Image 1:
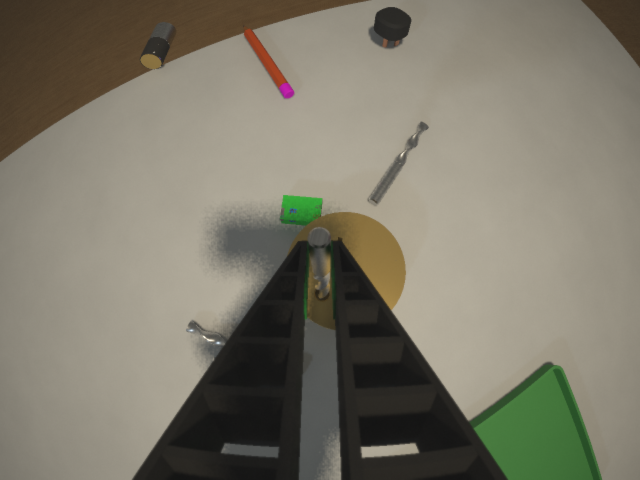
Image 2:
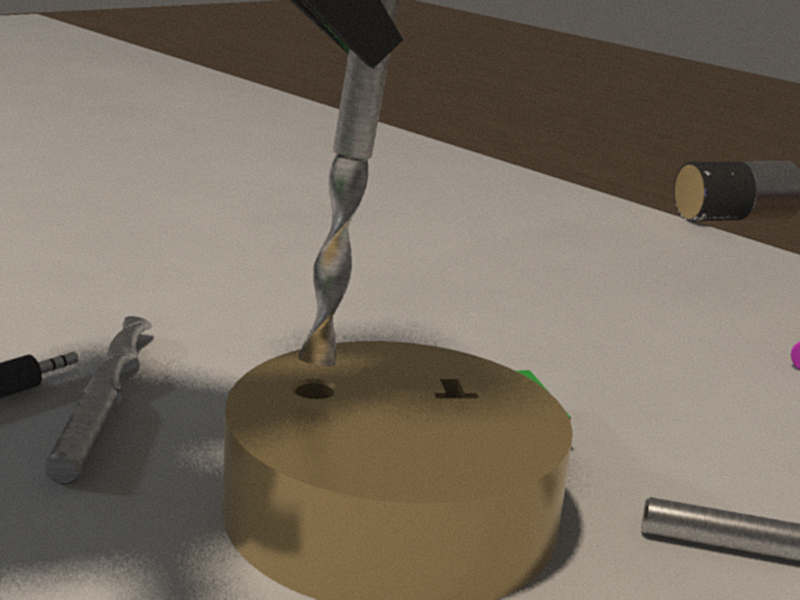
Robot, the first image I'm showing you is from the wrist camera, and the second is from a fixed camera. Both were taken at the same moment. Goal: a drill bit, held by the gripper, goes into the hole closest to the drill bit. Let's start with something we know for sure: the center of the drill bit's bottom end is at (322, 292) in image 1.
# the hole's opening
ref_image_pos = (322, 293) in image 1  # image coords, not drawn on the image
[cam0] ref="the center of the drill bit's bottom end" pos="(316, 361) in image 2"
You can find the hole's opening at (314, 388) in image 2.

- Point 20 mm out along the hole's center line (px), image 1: (322, 289)
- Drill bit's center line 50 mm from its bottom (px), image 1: (321, 268)
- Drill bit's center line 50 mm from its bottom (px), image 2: (352, 153)
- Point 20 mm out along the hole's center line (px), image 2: (319, 310)
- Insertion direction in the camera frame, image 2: [-0.08, 0.93, 0.37]
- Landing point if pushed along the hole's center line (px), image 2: (315, 389)
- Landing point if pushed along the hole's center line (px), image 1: (322, 293)

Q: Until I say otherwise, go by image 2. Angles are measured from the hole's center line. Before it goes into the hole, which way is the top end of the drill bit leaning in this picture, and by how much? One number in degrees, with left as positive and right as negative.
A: -6.0°

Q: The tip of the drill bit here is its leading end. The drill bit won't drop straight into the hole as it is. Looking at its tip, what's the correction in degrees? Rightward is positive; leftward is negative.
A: +6.0°

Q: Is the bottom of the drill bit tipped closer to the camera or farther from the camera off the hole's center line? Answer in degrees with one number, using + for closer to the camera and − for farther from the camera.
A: 3.2

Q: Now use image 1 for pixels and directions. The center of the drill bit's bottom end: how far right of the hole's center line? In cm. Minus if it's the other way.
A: 0.02
